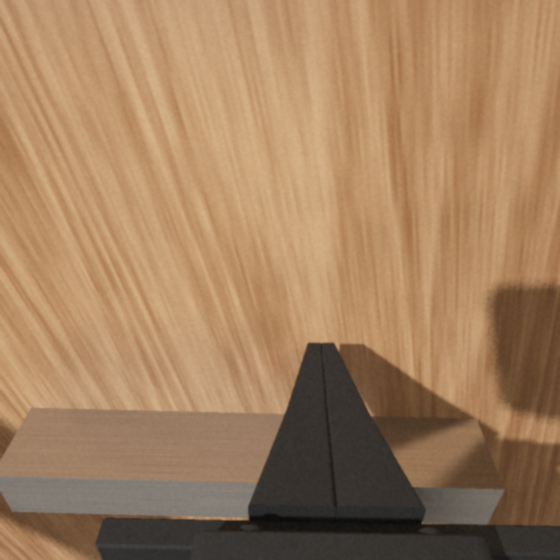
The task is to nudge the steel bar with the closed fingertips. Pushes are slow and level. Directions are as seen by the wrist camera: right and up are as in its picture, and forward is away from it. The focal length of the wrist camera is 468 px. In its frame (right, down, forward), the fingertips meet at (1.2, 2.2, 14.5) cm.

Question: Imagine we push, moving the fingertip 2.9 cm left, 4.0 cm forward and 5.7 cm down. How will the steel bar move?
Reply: It slides along with almost no turn.

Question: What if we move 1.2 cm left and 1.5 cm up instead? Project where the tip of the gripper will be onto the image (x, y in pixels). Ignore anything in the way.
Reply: (280, 304)
